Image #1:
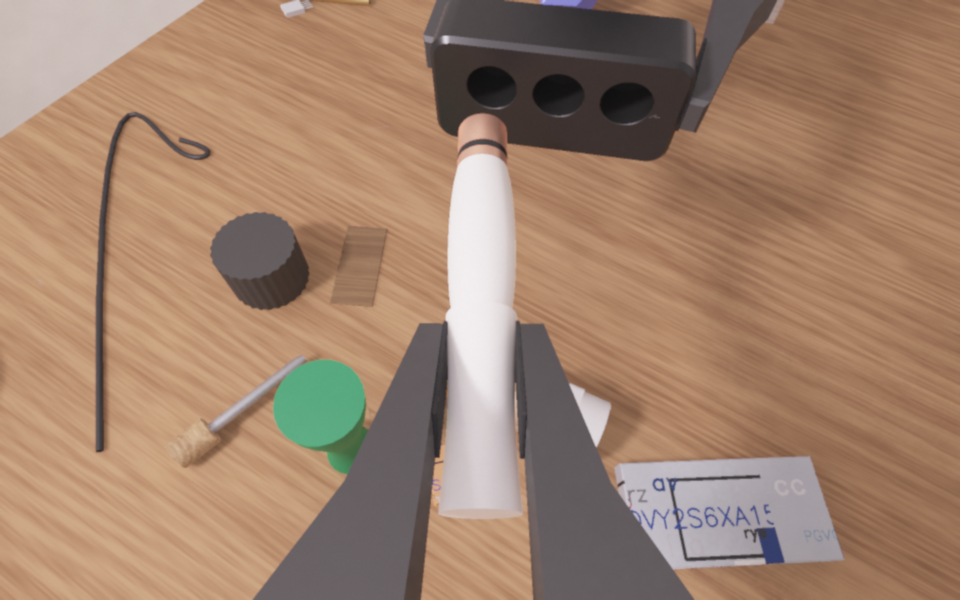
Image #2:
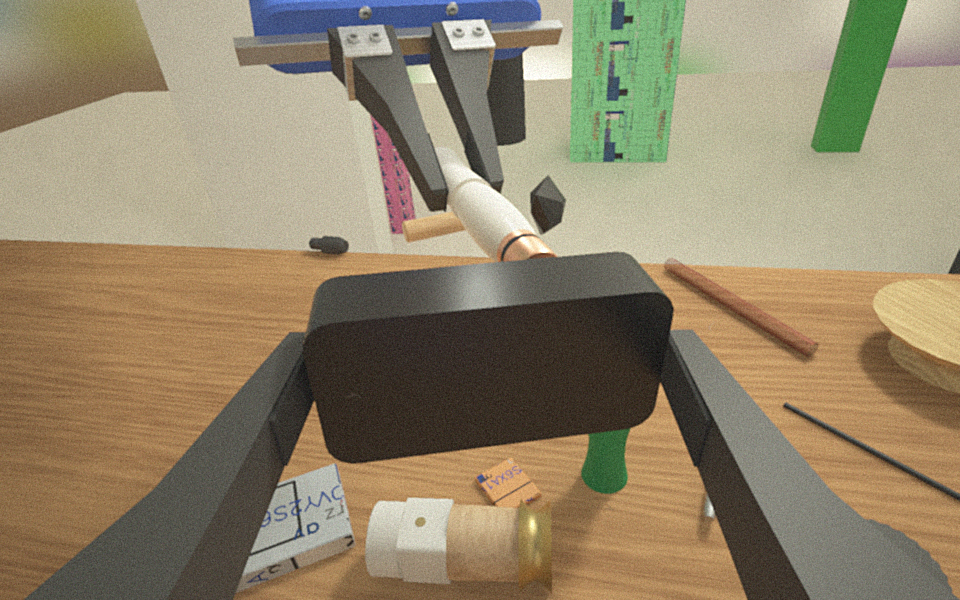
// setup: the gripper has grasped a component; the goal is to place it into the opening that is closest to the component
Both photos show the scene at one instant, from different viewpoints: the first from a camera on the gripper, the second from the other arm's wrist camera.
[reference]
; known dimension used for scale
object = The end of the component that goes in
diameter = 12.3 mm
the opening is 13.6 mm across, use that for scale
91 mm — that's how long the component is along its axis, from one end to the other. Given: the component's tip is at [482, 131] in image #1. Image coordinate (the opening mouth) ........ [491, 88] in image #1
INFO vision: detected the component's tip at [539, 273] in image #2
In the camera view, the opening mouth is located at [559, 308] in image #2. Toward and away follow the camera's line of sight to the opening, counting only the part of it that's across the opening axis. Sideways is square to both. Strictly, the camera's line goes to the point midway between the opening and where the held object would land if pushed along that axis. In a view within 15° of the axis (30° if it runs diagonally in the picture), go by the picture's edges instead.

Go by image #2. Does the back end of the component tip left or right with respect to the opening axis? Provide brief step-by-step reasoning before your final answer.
Leading end at [539, 273]
50 mm back along its center line: [474, 203]
If it were straight, that would be at [502, 199]
The difference has a component of 25.7 px left
At about 3.14 px/mm, that's 25.7 / 3.14 = 8.2 mm
Its back end leans asin(8.2 / 50) = 9° that way, so its leading end points right
Answer: left
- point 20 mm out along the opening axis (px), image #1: [477, 142]
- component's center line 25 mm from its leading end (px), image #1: [482, 210]
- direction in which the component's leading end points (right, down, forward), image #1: [0.01, -0.88, 0.47]
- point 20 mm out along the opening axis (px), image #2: [537, 266]
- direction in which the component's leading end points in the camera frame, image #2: [0.32, 0.49, -0.81]
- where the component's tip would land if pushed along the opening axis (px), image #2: [557, 308]
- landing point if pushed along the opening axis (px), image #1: [493, 88]
